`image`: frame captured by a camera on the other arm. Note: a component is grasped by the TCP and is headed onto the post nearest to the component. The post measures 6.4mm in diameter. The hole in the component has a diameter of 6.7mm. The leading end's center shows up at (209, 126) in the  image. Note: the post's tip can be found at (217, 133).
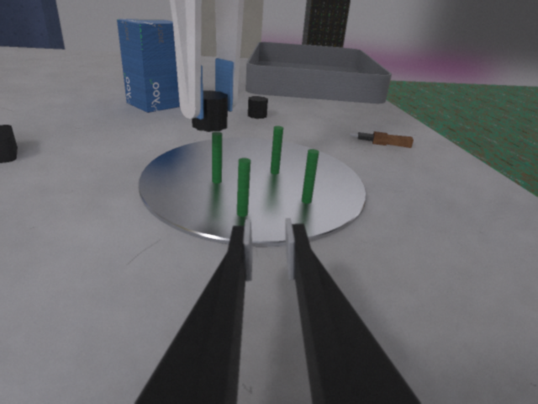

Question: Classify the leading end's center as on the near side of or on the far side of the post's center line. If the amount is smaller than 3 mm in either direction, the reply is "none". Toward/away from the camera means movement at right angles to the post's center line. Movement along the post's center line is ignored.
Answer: near side

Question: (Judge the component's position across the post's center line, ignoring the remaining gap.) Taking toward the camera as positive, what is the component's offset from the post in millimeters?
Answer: 6.6 mm
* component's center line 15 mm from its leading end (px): (209, 99)
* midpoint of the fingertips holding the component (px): (209, 112)
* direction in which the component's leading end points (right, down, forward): [-0.06, 0.87, 0.49]
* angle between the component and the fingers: 0°
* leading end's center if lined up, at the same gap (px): (217, 122)
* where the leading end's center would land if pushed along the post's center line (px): (210, 137)
